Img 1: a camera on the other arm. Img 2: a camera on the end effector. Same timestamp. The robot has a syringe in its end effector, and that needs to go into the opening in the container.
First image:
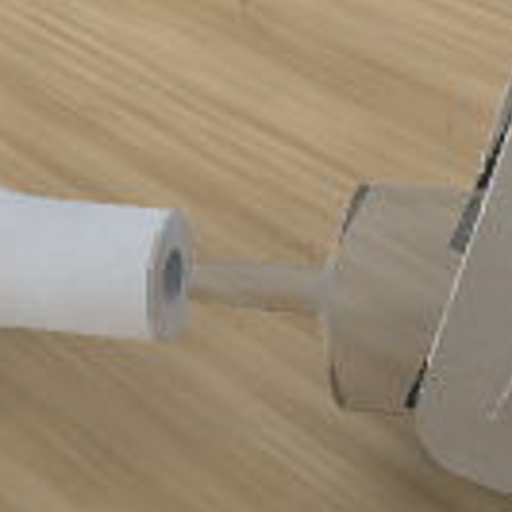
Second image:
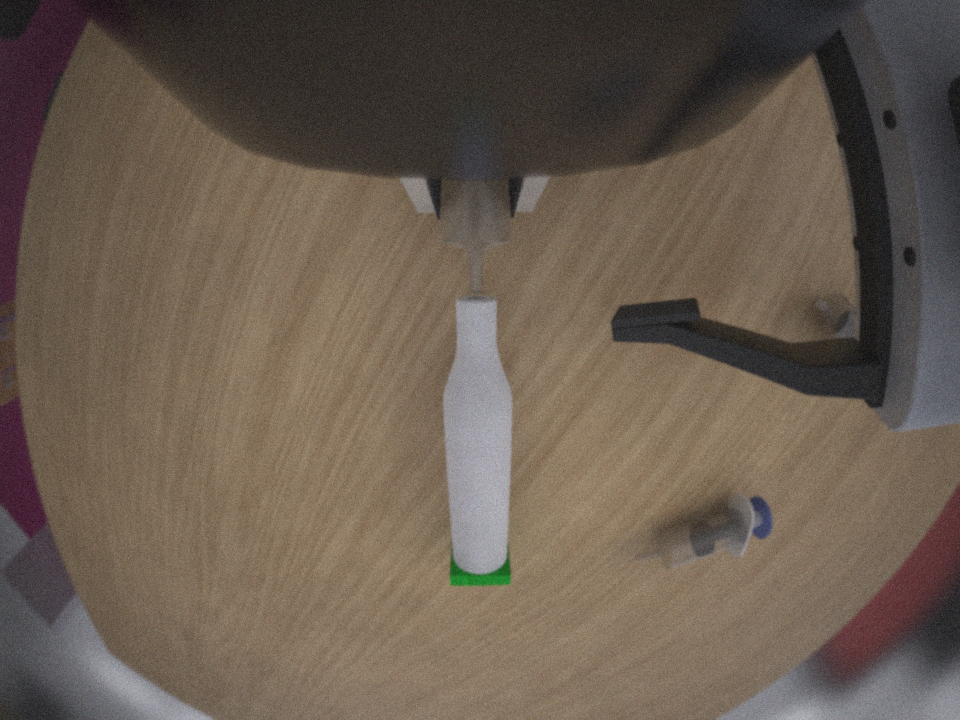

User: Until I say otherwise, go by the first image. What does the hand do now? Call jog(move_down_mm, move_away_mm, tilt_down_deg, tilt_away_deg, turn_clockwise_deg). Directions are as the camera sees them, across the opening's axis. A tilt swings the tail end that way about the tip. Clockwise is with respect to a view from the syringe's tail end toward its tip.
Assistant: jog(0.1, 0.1, 0, 0, 0)

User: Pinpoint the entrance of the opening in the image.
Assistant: x=173, y=277

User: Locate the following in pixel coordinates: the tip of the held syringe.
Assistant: x=193, y=278

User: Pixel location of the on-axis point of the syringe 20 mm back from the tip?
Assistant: x=404, y=300

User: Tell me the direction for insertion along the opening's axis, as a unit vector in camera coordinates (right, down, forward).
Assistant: [-0.97, -0.09, 0.21]

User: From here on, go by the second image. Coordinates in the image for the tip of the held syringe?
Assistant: x=476, y=291

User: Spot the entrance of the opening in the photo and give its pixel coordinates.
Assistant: x=476, y=298

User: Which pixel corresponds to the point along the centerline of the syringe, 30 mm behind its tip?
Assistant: x=475, y=192

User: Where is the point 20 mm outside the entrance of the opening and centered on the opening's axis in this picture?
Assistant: x=475, y=232

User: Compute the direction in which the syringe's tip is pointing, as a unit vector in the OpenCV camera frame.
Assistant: [0.01, 0.94, 0.33]

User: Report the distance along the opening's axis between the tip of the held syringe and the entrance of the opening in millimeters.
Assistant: 2.0 mm

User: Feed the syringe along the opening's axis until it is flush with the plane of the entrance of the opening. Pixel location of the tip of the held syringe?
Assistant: x=476, y=298

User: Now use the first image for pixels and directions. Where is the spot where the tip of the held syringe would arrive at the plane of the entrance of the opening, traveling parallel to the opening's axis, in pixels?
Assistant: x=172, y=276
